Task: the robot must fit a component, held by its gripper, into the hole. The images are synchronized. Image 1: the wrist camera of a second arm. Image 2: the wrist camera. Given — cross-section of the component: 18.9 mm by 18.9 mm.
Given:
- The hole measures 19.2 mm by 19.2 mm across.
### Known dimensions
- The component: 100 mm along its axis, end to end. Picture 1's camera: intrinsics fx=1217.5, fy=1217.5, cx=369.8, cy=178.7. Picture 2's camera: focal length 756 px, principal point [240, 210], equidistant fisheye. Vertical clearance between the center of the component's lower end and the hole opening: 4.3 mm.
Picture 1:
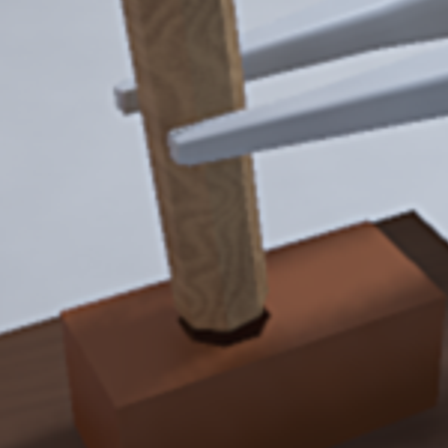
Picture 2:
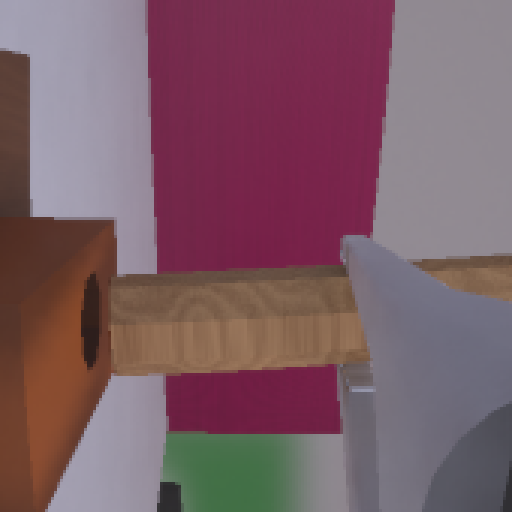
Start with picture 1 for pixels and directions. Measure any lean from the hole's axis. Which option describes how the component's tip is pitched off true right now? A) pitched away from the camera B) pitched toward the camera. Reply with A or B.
A

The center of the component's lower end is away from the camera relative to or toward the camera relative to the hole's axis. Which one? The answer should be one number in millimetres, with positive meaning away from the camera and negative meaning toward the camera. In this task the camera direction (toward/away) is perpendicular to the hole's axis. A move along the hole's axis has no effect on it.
0.7
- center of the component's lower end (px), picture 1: [222, 300]
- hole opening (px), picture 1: [224, 317]
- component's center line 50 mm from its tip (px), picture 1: [194, 109]
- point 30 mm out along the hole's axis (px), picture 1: [219, 203]
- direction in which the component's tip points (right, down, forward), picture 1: [0.04, 0.80, 0.60]
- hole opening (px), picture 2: [91, 321]
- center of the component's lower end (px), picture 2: [112, 326]
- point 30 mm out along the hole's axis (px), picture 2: [241, 325]
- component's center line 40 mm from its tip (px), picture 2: [310, 316]
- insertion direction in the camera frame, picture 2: [-1.00, -0.02, 0.01]
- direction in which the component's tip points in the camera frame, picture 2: [-1.00, 0.04, -0.09]
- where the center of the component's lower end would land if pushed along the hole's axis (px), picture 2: [92, 325]
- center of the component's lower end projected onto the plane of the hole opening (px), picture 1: [223, 315]

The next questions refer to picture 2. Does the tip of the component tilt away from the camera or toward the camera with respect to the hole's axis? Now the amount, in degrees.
toward, 5°

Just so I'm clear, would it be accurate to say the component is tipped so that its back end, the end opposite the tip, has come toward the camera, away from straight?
No
